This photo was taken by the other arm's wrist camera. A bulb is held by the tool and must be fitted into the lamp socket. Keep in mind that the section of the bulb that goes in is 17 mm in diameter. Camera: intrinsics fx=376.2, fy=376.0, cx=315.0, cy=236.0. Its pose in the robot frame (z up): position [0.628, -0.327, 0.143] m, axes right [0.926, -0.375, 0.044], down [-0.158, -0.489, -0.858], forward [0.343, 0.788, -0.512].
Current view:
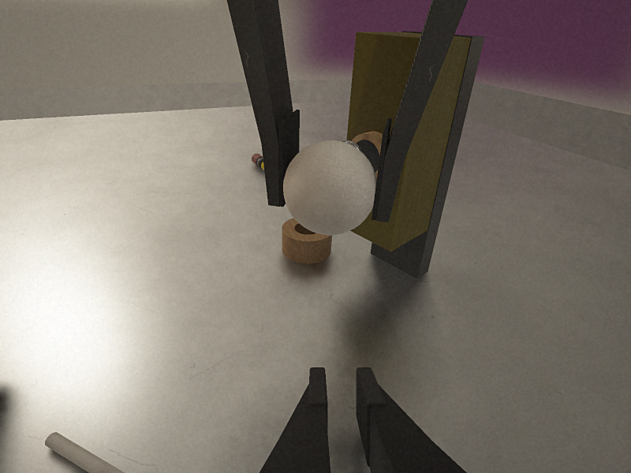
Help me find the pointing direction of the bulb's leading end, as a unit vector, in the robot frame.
[0.58, 0.81, 0.01]

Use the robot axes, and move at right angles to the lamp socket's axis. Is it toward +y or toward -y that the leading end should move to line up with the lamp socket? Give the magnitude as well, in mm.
-y, 5 mm

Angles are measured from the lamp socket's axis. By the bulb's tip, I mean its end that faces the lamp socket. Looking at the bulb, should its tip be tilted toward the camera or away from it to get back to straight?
toward

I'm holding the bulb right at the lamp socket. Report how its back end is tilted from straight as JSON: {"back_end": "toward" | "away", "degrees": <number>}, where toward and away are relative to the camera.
{"back_end": "toward", "degrees": 29}

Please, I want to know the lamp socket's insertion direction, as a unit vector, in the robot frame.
[0.93, 0.37, 0.00]

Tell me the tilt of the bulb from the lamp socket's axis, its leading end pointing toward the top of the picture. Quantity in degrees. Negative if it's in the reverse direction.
+15

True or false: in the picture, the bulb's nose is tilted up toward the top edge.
True

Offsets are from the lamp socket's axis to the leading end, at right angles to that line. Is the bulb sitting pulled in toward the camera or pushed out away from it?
Pushed out away from the camera, 4 mm.

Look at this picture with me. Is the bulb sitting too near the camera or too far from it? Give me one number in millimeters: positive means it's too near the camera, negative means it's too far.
-4 mm

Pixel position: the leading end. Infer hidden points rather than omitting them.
(346, 156)

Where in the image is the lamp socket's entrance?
(365, 158)

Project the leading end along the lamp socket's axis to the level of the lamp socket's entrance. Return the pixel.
(357, 153)

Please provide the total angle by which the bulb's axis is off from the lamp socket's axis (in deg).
33 degrees
